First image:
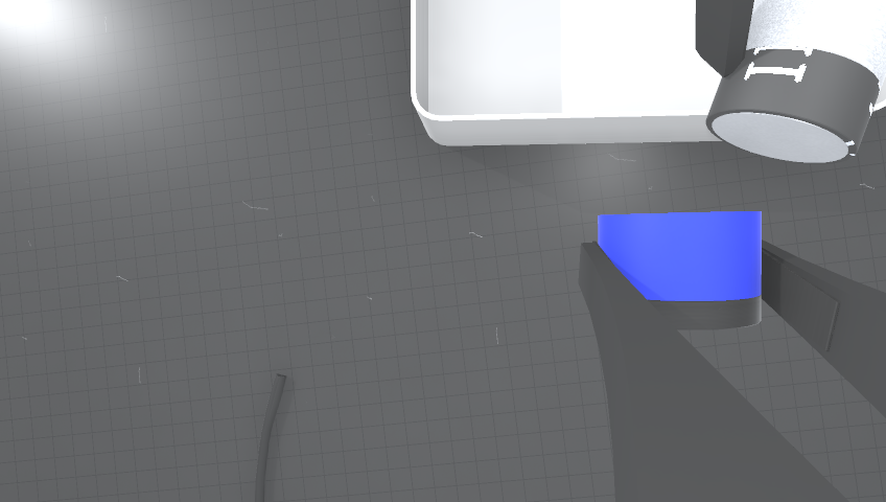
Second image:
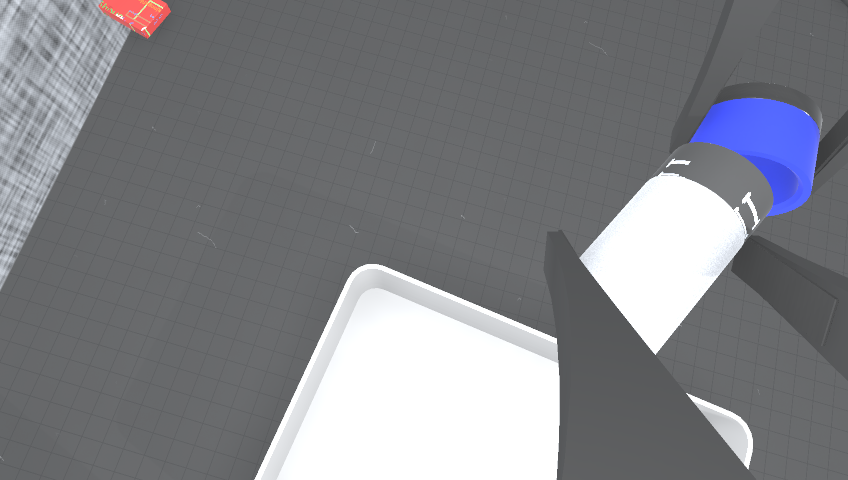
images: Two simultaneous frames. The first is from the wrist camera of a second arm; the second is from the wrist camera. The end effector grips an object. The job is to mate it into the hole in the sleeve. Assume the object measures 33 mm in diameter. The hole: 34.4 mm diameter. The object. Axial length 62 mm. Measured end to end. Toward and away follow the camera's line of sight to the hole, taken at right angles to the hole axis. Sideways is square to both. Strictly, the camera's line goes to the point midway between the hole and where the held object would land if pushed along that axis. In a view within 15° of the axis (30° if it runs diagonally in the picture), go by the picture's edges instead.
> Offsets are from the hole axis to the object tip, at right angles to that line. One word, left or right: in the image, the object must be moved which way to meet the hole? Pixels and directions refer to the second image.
right

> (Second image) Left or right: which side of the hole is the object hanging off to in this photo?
left

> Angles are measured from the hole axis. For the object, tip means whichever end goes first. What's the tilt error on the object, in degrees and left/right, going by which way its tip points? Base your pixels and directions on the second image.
21° right

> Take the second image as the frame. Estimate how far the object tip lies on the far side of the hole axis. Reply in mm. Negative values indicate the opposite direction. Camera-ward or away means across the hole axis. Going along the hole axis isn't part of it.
-26.5

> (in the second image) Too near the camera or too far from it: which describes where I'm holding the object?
Too near the camera.
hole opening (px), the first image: (675, 213)
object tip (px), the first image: (776, 139)
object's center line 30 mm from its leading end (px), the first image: (820, 21)
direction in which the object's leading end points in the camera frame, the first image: [-0.35, 0.94, 0.00]
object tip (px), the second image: (719, 182)
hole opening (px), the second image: (740, 185)
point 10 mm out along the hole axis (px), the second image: (735, 209)
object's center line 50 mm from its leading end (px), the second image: (622, 297)
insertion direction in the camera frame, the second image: [0.36, -0.87, 0.34]
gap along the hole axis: 17.0 mm
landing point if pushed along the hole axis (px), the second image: (729, 138)
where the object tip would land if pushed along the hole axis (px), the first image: (776, 210)
